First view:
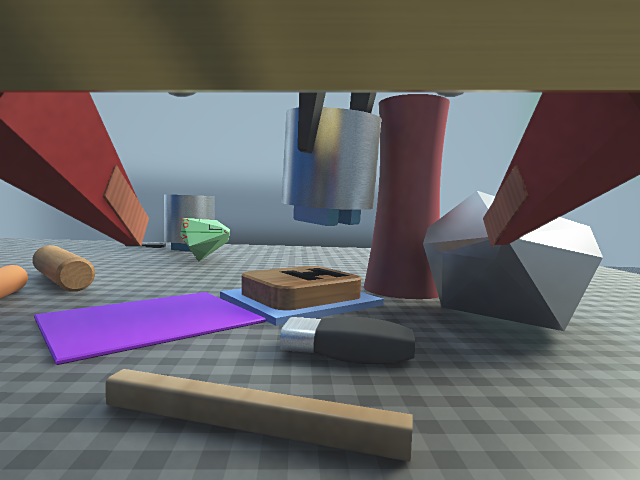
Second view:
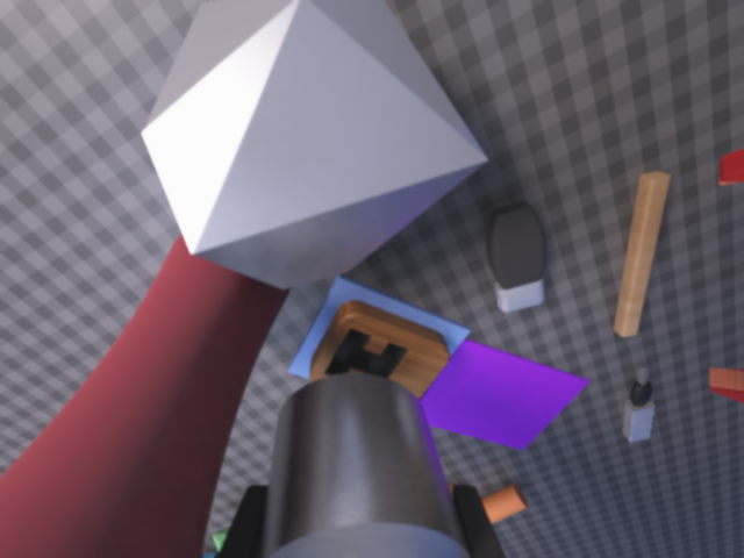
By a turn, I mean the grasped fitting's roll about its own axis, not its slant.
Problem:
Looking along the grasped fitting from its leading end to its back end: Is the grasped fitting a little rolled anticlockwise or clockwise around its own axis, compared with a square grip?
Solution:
anticlockwise
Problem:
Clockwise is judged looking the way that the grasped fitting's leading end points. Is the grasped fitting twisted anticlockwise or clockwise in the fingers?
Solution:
clockwise
